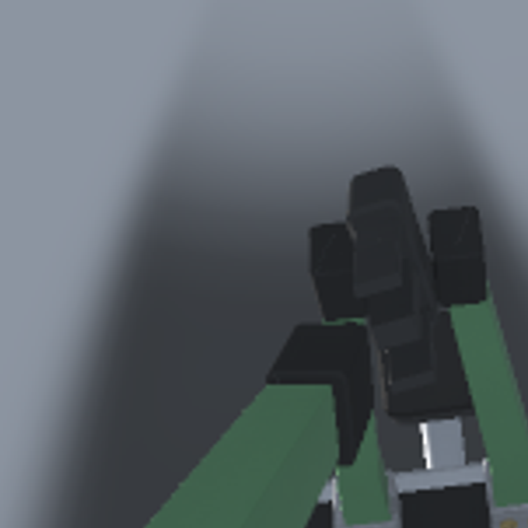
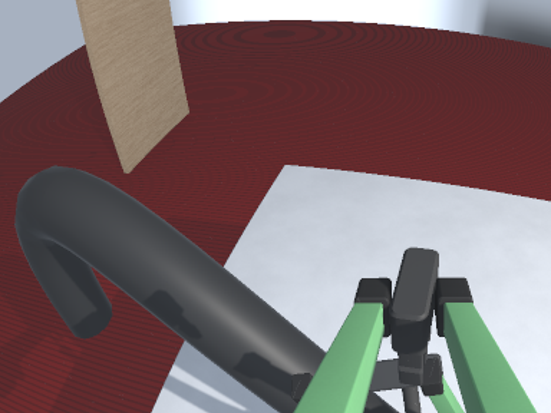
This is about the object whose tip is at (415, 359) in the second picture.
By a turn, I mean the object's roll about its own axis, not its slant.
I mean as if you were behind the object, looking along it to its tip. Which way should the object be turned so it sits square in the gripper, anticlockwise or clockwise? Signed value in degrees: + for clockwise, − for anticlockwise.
-10

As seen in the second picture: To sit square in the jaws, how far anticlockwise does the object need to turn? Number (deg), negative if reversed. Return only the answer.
+10

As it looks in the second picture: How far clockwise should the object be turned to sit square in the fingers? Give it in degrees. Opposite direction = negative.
-10
